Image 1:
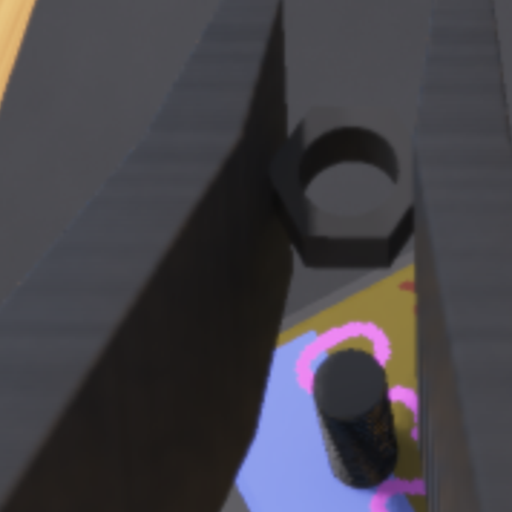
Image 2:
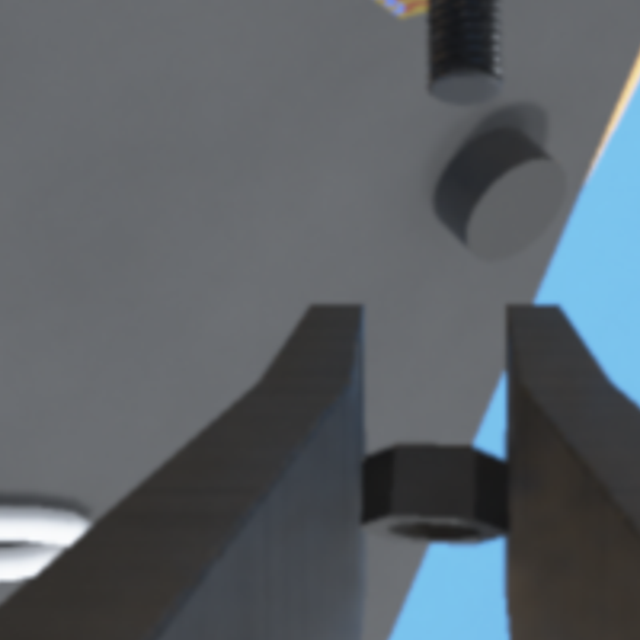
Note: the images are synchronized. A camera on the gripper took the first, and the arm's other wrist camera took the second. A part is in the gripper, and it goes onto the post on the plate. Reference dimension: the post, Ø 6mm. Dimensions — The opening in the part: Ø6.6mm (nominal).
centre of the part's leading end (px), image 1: [351, 205]
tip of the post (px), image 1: [348, 382]
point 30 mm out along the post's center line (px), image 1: [312, 205]
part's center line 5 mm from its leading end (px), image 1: [349, 171]
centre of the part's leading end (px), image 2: [437, 458]
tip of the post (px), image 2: [465, 90]
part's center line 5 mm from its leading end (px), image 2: [434, 530]
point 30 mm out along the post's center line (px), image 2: [471, 482]
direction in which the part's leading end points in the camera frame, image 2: [0.04, -0.91, 0.41]
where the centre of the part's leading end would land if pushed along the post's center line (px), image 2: [434, 96]
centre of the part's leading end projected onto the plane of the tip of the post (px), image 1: [380, 370]
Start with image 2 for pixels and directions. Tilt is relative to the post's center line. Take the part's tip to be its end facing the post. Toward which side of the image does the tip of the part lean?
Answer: Right
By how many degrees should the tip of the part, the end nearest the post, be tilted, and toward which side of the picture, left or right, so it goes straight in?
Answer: 3° to the left
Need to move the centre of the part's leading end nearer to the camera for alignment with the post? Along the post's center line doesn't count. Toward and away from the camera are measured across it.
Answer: yes
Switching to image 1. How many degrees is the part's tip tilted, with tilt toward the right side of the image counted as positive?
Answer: -3°
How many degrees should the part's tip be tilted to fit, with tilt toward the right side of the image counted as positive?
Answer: 3°
